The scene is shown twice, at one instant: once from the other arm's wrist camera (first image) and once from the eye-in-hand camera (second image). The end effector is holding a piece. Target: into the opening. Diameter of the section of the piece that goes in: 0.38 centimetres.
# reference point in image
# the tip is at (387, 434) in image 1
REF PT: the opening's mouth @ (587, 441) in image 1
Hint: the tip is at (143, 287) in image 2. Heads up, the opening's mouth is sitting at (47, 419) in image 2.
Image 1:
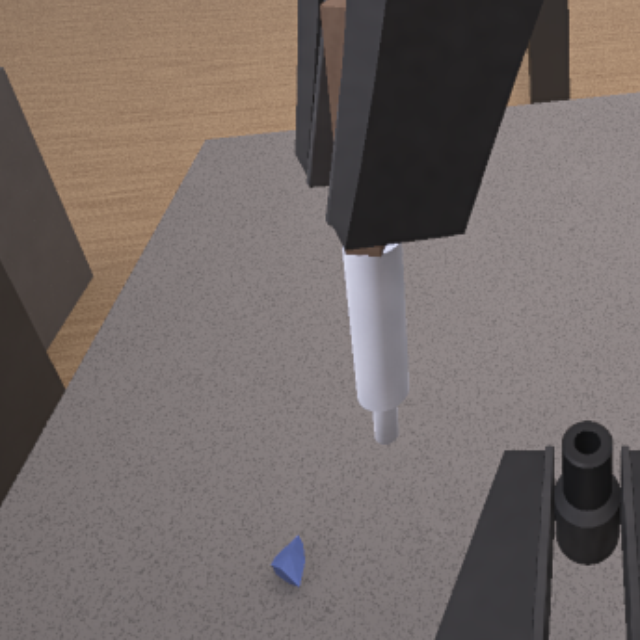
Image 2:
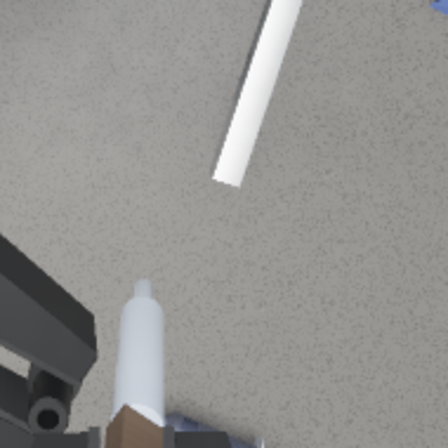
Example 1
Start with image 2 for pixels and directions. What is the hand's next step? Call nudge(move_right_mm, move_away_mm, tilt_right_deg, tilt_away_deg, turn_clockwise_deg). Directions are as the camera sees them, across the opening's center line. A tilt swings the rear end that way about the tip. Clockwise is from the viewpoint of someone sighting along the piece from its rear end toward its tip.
nudge(-16.7, 28.3, 2, -4, 0)
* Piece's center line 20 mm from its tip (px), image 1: (380, 344)
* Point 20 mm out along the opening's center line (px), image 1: (587, 352)
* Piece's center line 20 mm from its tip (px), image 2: (140, 348)
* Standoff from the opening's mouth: 0.8 mm
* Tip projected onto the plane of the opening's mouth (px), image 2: (143, 285)
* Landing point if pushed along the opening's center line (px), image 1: (387, 437)

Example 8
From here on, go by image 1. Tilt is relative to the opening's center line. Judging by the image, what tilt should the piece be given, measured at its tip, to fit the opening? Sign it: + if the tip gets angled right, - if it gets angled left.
4.7°

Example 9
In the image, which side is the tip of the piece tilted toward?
Left
